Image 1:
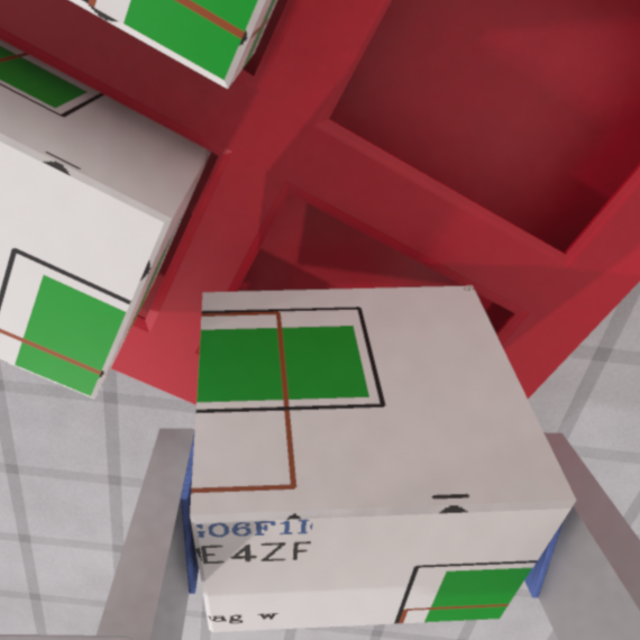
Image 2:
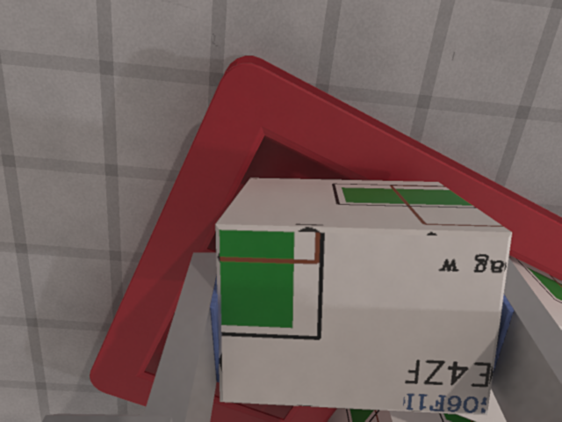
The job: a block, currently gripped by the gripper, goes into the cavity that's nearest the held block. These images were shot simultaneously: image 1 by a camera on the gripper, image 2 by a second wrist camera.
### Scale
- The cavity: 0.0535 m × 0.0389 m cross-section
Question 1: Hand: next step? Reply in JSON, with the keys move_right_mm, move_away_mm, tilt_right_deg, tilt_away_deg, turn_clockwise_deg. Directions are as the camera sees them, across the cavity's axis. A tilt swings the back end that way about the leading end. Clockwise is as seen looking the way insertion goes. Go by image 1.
{"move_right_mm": 5.8, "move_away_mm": -0.4, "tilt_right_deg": -4, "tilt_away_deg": -12, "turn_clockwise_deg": 27}
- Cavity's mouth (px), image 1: (356, 333)
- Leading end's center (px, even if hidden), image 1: (331, 356)
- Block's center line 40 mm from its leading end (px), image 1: (361, 529)
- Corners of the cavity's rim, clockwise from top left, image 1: (289, 194), (516, 315), (409, 441), (206, 350)
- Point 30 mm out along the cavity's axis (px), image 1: (369, 419)
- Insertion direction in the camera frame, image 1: [0.05, -0.55, 0.83]
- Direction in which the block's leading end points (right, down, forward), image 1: [-0.05, -0.70, 0.71]
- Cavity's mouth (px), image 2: (317, 233)
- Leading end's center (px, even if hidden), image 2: (340, 242)
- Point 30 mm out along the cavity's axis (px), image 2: (329, 293)
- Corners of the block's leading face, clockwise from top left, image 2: (253, 180), (434, 184), (423, 301), (254, 295)
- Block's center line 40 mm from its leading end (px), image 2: (352, 304)
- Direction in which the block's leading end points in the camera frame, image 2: [0.07, -0.24, 0.97]
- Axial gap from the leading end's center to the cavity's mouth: 7.6 mm
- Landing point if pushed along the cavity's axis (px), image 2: (336, 229)
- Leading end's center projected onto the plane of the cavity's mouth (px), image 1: (329, 338)
